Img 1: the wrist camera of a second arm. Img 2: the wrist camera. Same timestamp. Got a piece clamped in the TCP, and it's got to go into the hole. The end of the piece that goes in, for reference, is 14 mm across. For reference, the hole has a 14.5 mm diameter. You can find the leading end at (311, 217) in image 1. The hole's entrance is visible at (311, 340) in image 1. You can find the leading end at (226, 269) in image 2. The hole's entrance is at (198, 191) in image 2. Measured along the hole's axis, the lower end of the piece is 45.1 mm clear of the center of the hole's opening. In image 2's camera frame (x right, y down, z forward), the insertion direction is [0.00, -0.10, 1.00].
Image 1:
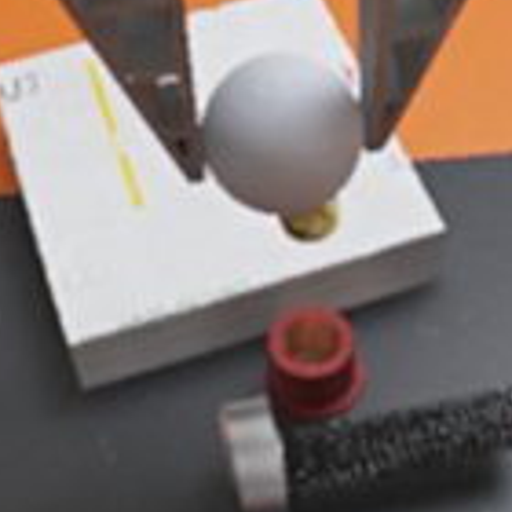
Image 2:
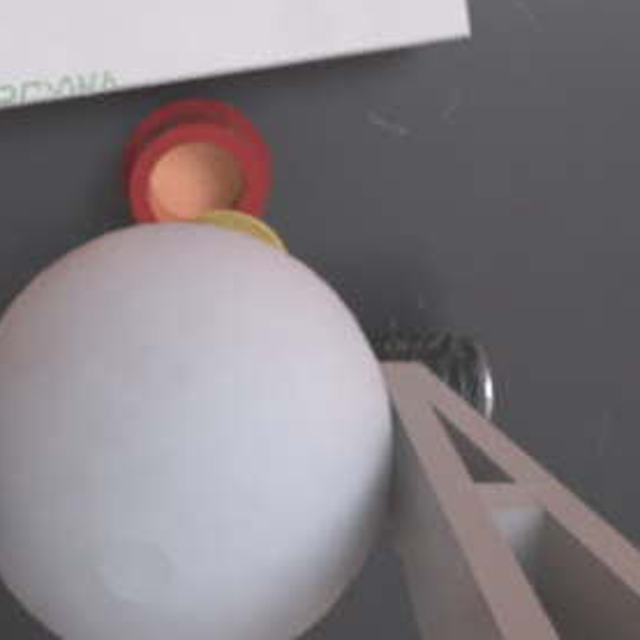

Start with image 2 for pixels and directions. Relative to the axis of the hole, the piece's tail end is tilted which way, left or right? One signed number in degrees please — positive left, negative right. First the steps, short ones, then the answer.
Leading end at (226, 269)
30 mm back along its center line: (182, 417)
If it were straight, that would be at (243, 373)
The difference has a component of 60.4 px left
At about 12.87 px/mm, that's 60.4 / 12.87 = 4.7 mm
Its tail end leans asin(4.7 / 30) = 9° that way, so its leading end points right
=> +9
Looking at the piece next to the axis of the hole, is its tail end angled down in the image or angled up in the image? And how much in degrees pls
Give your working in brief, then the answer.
Leading end at (226, 269)
30 mm back along its center line: (182, 417)
If it were straight, that would be at (243, 373)
The difference has a component of 47.0 px down in the image
At about 12.4 px/mm, that's 47.0 / 12.4 = 3.8 mm
Its tail end leans asin(3.8 / 30) = 7° that way, so its leading end points up in the image
=> down, 7°
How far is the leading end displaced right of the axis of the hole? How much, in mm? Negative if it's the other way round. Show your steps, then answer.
Leading end at (226, 269), hole at (198, 191)
Gap along the axis ≈ 45.1 mm
Pushed straight in, it lands at (212, 187)
Its miss has a component of 14.4 px right
Scale that way ≈ 6.83 px/mm
Offset = 14.4 / 6.83 = 2.1 mm
=> +2.1
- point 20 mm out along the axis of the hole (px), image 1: (307, 290)
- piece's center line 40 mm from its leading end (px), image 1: (274, 112)
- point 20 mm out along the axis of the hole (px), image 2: (201, 221)
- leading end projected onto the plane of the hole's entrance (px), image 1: (319, 337)
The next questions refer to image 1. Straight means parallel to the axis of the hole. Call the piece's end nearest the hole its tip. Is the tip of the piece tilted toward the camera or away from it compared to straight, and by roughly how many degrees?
Away from the camera, 8°
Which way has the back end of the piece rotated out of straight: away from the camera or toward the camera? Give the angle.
Toward the camera, 8°
